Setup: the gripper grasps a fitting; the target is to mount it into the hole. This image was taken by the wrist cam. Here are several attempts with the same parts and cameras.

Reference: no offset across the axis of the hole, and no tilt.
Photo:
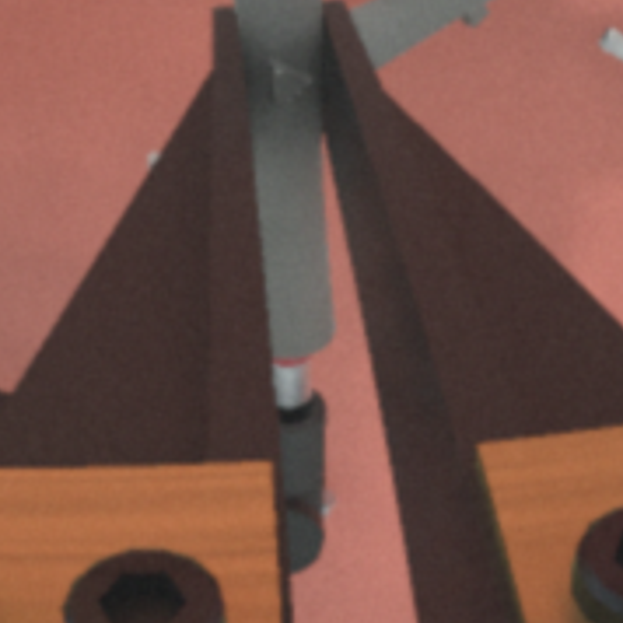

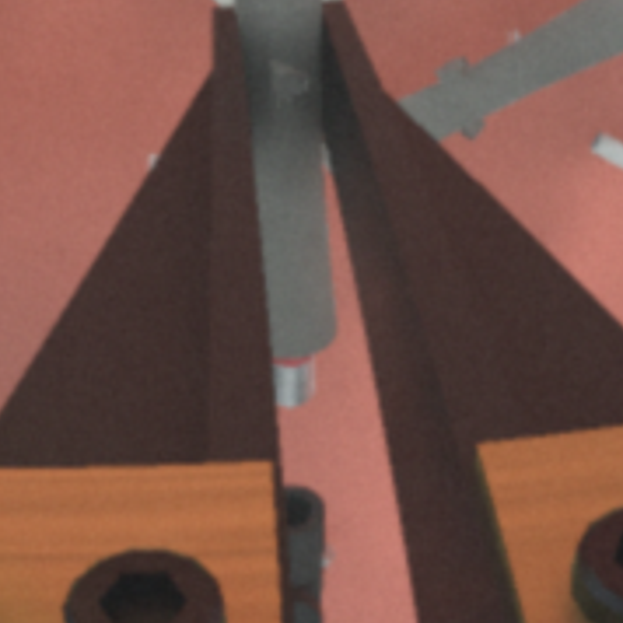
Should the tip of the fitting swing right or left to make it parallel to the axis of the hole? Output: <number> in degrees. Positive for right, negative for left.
0
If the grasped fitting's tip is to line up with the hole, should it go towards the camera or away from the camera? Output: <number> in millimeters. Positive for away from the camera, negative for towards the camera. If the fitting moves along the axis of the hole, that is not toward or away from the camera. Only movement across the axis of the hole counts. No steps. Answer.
0.0
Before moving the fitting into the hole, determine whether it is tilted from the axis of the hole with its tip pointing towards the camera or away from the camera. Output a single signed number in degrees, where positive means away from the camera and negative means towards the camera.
0
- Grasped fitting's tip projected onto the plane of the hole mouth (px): x=291, y=509

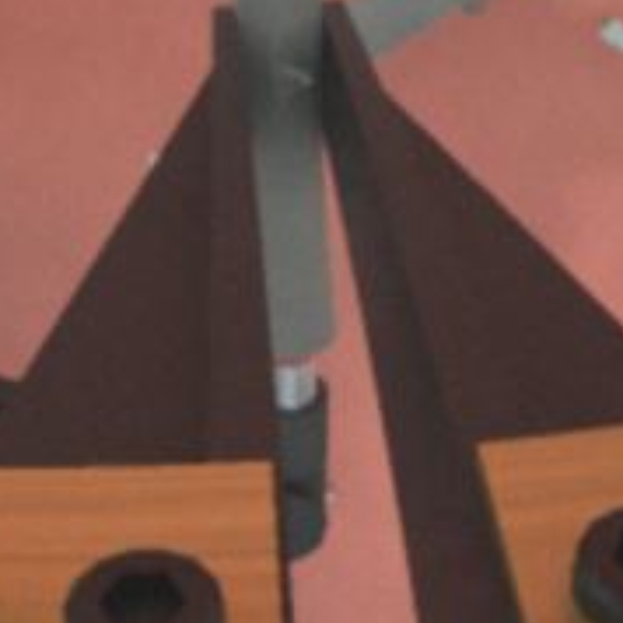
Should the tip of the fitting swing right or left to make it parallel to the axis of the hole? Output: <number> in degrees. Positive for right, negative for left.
0
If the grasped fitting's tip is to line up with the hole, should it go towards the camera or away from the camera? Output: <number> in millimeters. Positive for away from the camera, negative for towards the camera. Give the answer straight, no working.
1.7
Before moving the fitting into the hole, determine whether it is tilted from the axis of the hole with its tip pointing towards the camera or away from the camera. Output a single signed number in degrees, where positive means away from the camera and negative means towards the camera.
0
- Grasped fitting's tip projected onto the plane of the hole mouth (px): x=291, y=402

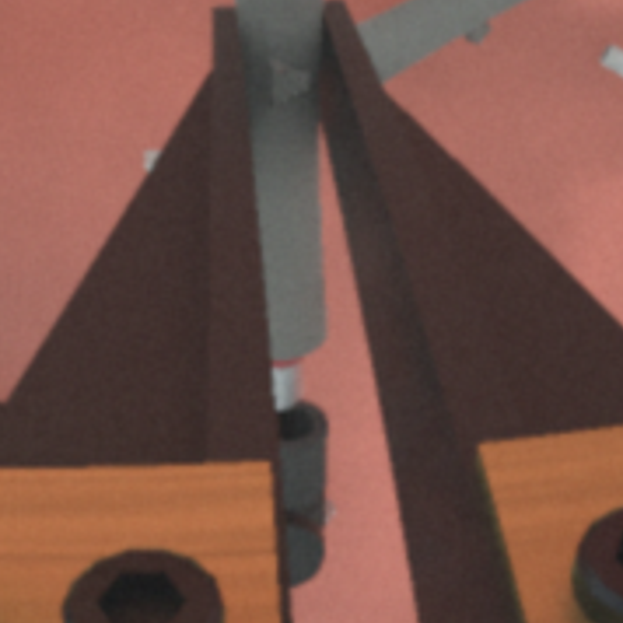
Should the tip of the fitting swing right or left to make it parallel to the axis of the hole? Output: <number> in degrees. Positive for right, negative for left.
1
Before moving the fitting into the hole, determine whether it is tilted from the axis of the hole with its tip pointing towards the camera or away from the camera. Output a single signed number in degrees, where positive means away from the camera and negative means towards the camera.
0
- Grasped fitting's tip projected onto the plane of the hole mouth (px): x=279, y=423

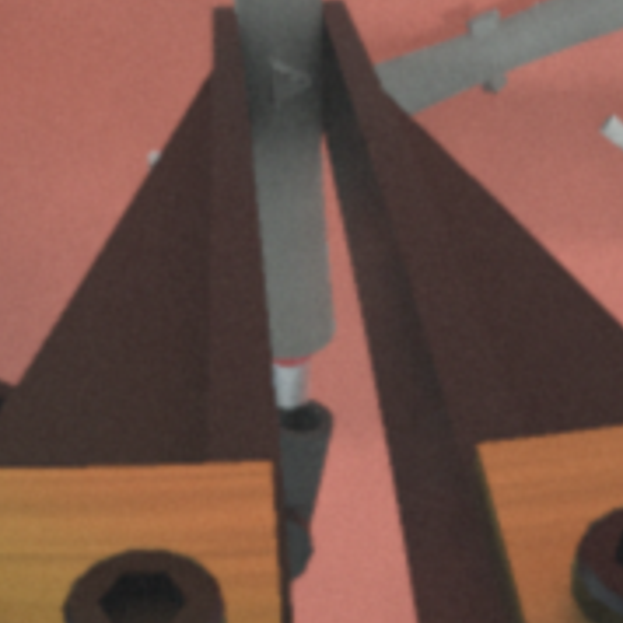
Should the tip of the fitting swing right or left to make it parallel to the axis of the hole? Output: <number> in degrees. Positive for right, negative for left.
-8
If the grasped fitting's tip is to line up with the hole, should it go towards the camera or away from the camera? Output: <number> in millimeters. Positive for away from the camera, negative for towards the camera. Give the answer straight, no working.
2.5
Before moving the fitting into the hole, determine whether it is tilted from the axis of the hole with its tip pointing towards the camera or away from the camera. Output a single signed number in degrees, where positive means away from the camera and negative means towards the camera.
7
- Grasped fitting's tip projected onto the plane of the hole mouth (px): x=282, y=428

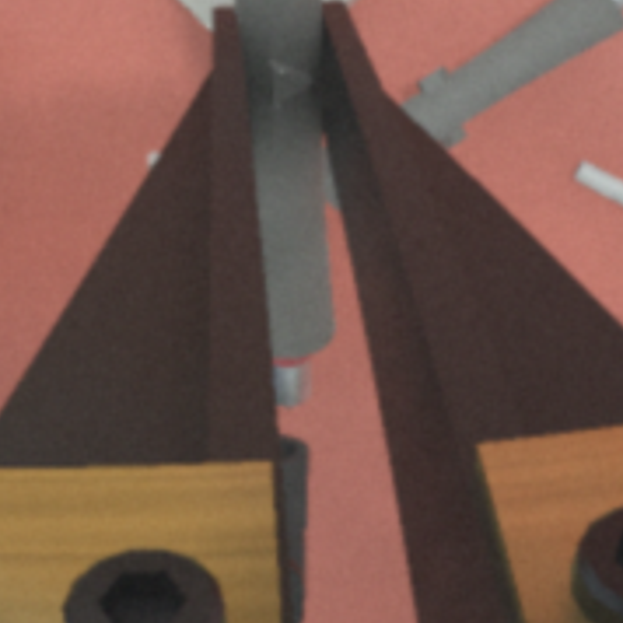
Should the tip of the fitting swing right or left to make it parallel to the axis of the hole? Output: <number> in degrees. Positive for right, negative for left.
-1
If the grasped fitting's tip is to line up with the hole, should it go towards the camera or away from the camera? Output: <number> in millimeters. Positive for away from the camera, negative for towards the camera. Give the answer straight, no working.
-0.9
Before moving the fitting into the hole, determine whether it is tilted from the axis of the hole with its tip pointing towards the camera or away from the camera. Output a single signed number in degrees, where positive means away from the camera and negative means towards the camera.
20
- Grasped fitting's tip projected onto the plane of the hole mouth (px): x=288, y=445

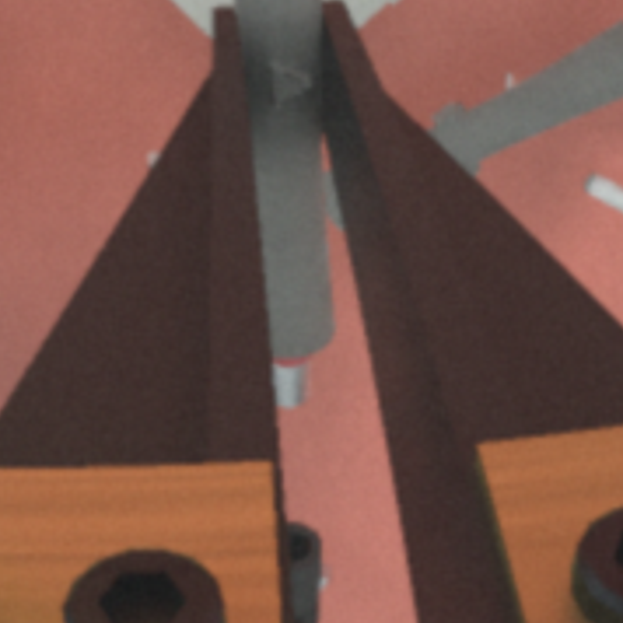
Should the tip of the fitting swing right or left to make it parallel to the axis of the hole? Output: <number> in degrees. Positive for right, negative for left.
0
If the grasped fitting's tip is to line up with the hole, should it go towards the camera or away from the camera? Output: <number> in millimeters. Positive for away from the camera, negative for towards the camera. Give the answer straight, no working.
0.1
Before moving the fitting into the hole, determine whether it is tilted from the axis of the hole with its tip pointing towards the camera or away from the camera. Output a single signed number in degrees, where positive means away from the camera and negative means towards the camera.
0
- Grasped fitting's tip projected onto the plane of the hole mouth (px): x=288, y=546

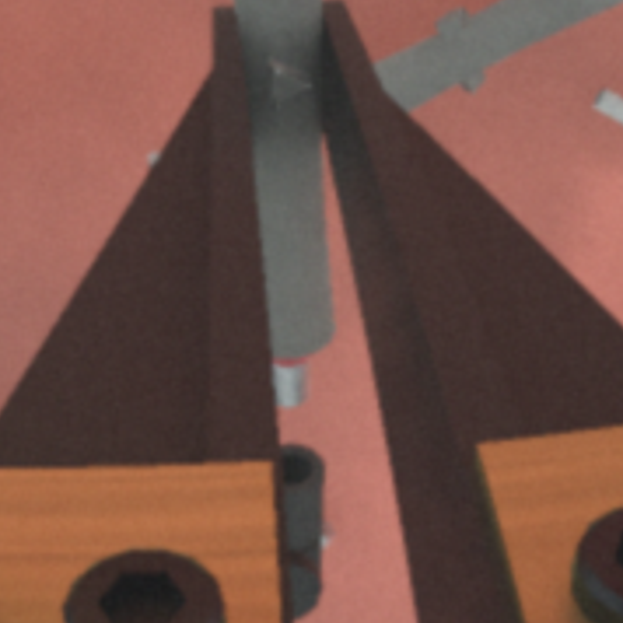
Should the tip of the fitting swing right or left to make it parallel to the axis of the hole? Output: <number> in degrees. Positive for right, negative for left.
0
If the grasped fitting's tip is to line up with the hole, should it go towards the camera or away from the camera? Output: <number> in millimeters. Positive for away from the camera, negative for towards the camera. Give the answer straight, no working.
0.0
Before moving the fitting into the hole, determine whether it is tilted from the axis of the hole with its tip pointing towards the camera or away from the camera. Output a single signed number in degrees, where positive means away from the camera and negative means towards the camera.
0
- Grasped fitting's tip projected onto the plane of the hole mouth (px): x=289, y=468
